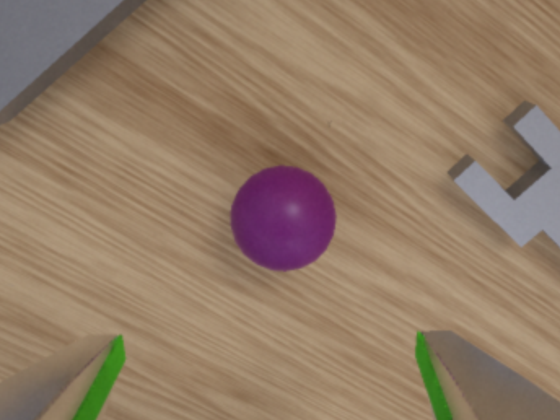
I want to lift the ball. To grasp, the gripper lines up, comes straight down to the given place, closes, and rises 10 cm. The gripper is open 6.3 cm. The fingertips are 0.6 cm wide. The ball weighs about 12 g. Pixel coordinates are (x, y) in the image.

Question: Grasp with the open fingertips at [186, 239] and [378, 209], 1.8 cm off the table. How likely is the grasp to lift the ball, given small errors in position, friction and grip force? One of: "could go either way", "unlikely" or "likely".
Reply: likely
